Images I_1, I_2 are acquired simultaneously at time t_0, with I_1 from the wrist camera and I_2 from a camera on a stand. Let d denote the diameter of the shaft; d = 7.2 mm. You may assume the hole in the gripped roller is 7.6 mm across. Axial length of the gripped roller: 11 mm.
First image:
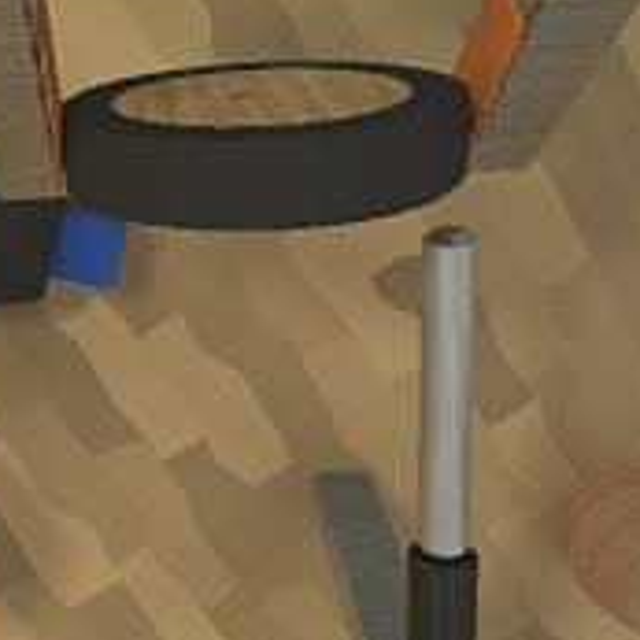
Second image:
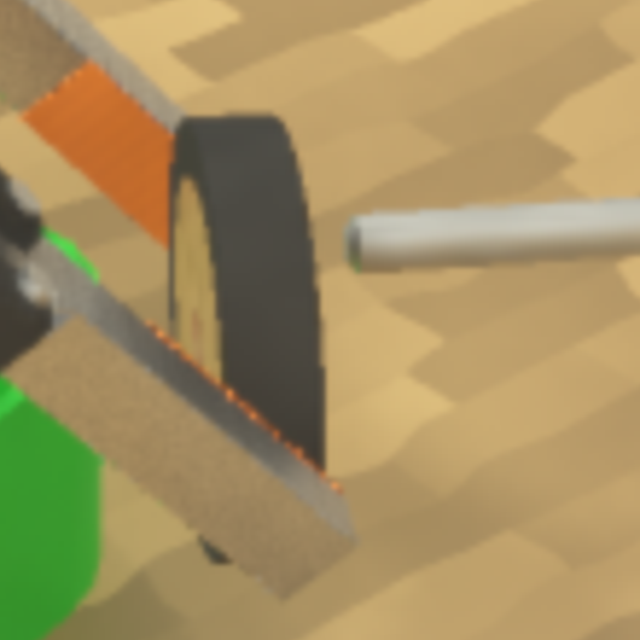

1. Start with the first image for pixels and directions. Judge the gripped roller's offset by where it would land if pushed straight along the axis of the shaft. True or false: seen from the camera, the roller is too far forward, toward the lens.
True
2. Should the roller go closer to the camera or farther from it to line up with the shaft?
Farther
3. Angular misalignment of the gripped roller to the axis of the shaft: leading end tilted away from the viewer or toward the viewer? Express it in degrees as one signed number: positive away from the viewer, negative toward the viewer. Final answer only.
0
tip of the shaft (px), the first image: (449, 229)
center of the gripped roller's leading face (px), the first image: (260, 175)
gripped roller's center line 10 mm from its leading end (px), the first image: (258, 99)
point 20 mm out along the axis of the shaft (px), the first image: (452, 83)
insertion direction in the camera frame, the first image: [0.08, 0.95, 0.29]
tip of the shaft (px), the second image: (345, 245)
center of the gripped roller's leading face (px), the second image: (290, 334)
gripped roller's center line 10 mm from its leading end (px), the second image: (203, 340)
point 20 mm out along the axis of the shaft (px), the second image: (178, 256)
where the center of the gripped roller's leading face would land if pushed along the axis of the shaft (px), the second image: (384, 328)
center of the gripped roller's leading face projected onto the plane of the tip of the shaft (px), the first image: (262, 254)
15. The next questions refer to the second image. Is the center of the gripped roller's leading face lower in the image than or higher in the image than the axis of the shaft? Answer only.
lower
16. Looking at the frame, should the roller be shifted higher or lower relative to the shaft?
Higher
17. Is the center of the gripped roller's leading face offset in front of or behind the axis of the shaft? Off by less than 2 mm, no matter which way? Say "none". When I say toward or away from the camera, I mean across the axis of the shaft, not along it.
in front
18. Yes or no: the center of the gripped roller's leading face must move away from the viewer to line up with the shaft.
yes
